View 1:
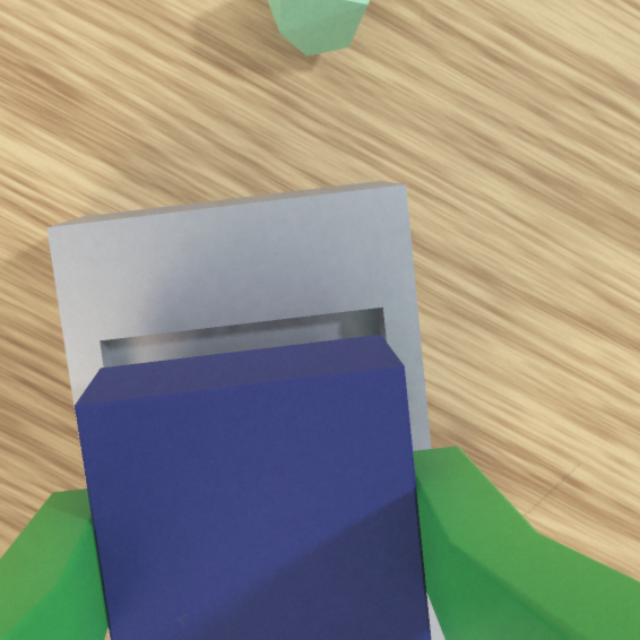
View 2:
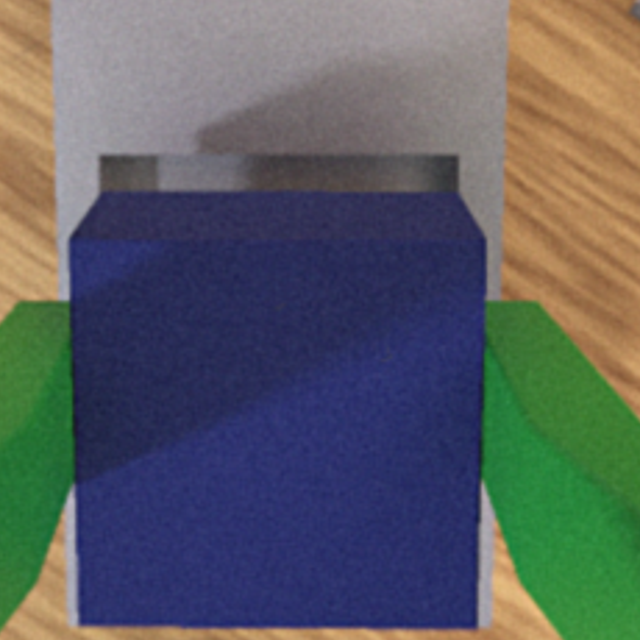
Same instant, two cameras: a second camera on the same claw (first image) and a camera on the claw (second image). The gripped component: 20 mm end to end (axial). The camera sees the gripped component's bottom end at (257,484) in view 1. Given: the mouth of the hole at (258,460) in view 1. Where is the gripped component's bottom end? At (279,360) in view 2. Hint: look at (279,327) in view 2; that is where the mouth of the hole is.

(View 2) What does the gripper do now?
It's lined up and straight, so guide it straight in.
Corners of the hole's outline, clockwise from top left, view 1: (99,340), (383,307), (410,576), (138,607)
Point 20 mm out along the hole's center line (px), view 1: (258,509)
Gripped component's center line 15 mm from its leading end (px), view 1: (258,526)
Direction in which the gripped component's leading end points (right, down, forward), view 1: [-0.01, -0.15, 0.99]
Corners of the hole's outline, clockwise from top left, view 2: (98,154), (459,154), (452,494), (105,494)
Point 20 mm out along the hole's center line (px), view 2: (278,394)
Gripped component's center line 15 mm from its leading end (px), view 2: (278,416)
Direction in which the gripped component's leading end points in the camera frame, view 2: [0.01, -0.14, 0.99]
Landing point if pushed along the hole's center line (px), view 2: (279,328)
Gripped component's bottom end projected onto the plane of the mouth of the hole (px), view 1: (257,460)
